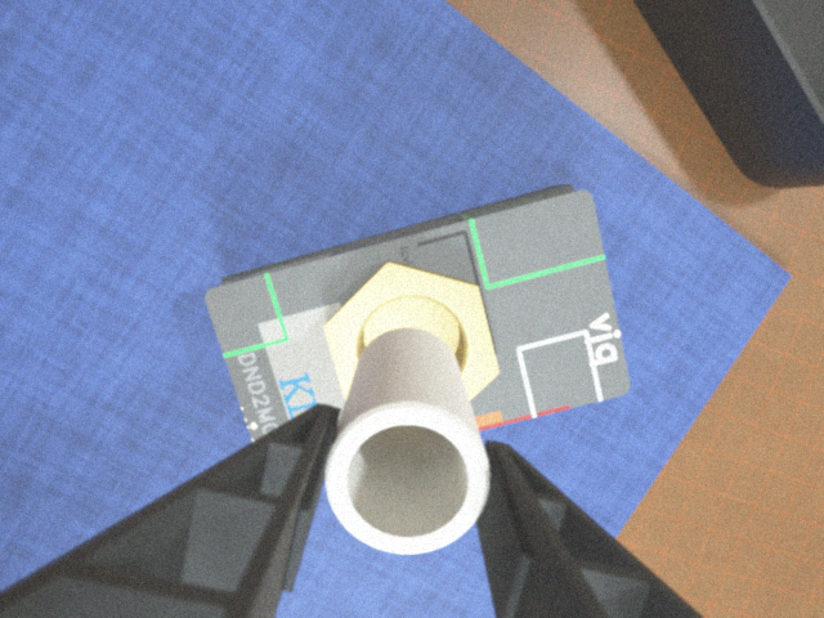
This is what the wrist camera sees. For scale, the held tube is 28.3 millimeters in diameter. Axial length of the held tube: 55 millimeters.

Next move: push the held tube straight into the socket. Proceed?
Yes. It's lined up and straight, so slide it straight in.
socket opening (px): (412, 350)
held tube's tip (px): (407, 378)
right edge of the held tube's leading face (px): (459, 377)
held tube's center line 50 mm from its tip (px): (407, 469)
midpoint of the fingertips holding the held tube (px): (406, 453)
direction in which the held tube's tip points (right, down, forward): [0.00, -0.18, 0.98]
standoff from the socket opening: 25.3 mm
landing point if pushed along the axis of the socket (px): (407, 352)
